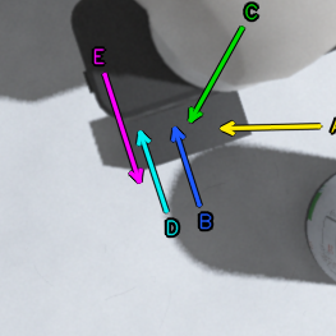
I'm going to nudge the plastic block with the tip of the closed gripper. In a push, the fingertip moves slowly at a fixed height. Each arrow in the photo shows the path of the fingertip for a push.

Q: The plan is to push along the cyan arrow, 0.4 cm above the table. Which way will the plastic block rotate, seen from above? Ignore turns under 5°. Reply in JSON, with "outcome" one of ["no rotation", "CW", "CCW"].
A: {"outcome": "CW"}
